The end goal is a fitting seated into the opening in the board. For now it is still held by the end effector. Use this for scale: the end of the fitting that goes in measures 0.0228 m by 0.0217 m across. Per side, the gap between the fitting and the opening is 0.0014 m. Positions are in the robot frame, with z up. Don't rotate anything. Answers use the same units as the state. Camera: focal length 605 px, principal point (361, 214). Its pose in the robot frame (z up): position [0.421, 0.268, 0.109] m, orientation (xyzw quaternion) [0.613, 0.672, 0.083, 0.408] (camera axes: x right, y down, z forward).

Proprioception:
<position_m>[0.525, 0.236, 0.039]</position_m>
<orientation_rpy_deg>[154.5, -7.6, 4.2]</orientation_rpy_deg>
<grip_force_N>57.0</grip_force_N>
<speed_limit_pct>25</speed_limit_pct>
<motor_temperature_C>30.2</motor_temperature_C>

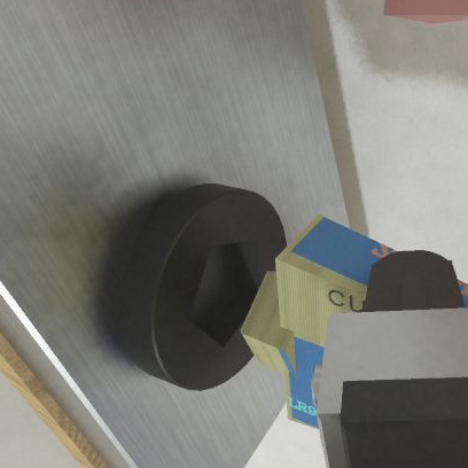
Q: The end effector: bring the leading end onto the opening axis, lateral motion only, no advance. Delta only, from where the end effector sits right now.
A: [-0.003, 0.000, 0.000]
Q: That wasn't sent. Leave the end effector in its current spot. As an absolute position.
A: [0.525, 0.236, 0.039]
